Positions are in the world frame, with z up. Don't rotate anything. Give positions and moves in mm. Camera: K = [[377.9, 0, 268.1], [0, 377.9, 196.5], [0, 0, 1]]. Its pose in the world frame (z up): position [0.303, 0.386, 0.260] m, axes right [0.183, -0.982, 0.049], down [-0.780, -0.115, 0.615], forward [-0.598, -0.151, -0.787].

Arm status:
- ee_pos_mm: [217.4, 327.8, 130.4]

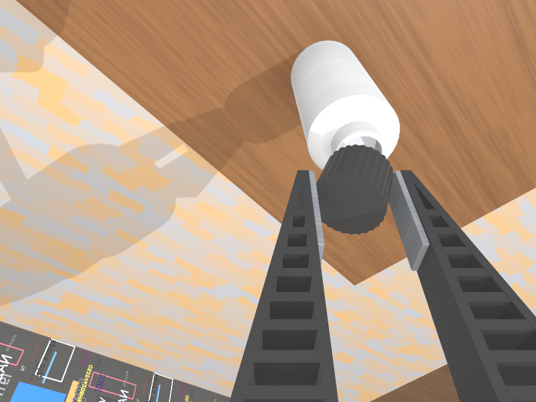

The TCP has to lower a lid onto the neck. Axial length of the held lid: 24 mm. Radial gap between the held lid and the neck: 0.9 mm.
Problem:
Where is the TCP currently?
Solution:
[217.4, 327.8, 130.4]
